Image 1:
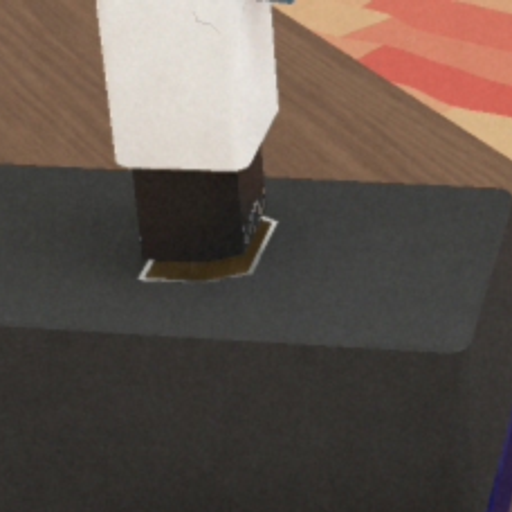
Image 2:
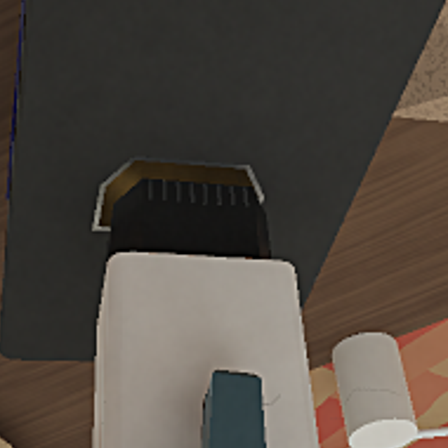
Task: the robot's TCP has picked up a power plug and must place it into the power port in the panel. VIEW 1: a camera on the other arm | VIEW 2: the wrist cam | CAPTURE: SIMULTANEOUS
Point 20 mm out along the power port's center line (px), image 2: (191, 314)
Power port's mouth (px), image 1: (212, 244)
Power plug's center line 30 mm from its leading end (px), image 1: (188, 30)
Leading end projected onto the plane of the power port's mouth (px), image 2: (188, 199)
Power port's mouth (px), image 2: (182, 198)
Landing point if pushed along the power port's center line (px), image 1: (210, 247)
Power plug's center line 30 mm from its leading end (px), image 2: (199, 403)
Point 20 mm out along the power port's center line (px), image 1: (198, 117)
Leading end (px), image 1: (208, 230)

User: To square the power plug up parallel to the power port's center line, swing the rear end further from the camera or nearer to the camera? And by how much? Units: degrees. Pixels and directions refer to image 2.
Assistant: 0°
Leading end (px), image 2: (189, 214)
